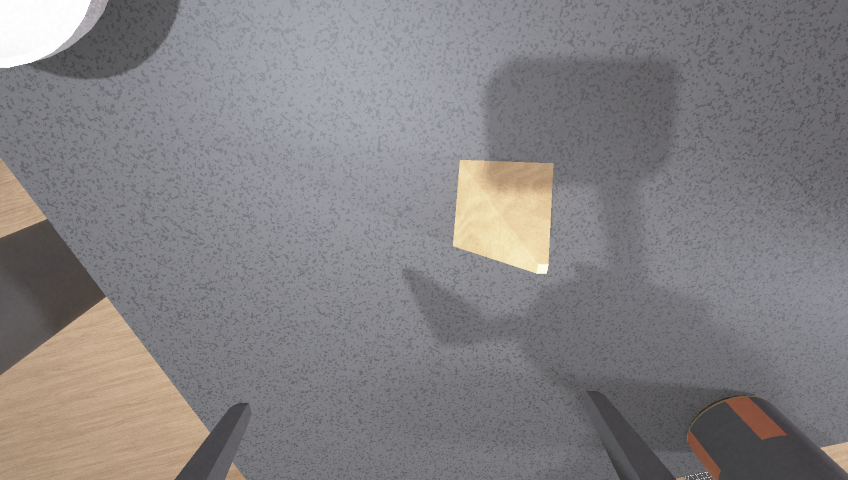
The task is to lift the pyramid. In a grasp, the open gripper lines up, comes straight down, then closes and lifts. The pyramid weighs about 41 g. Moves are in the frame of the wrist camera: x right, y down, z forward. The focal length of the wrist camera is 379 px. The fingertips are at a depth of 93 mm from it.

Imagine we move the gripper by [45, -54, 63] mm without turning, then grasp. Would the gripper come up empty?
Yes

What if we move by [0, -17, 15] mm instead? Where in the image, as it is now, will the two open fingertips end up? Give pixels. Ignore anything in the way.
[274, 325] and [563, 316]

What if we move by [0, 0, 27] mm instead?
[289, 370] and [549, 362]
